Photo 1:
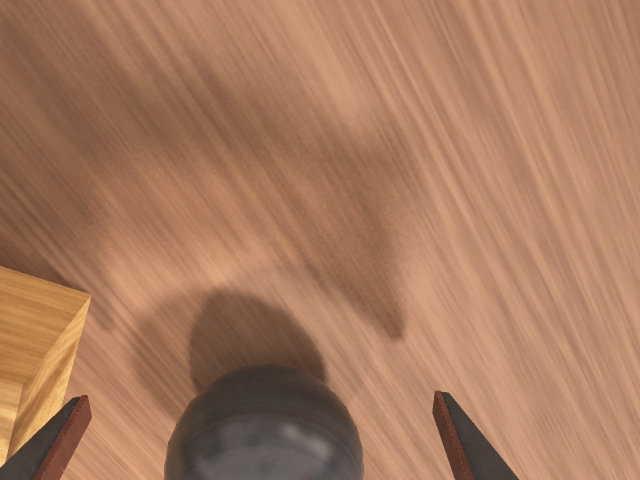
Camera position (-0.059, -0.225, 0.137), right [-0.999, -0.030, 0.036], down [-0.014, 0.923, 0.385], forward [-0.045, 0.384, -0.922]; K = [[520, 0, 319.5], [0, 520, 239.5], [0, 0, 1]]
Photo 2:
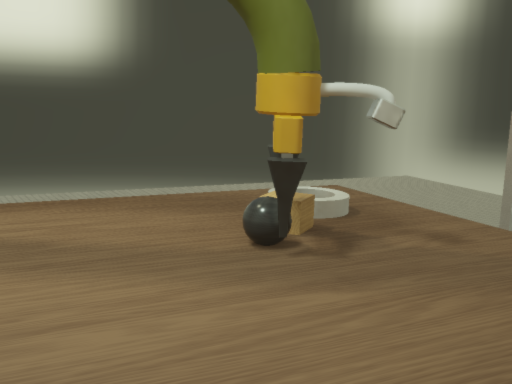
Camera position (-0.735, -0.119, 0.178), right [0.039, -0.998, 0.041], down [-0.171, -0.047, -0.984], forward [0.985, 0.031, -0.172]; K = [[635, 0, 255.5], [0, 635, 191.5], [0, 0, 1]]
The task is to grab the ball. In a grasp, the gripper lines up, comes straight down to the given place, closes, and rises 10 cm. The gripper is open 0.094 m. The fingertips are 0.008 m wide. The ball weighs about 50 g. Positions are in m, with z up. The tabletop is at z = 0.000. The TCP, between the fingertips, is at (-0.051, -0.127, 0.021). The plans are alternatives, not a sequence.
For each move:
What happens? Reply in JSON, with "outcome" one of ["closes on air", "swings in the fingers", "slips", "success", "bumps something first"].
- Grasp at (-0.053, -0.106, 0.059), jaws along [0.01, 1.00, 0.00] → {"outcome": "closes on air"}
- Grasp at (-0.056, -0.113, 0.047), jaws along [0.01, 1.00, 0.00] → {"outcome": "slips"}
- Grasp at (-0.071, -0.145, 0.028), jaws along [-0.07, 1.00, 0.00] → {"outcome": "bumps something first"}
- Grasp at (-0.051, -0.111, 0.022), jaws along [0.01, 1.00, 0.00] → {"outcome": "success"}
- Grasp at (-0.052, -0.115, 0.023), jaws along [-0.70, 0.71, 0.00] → {"outcome": "success"}
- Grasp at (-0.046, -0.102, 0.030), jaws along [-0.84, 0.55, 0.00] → {"outcome": "success"}
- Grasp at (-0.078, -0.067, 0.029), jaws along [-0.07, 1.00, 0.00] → {"outcome": "bumps something first"}
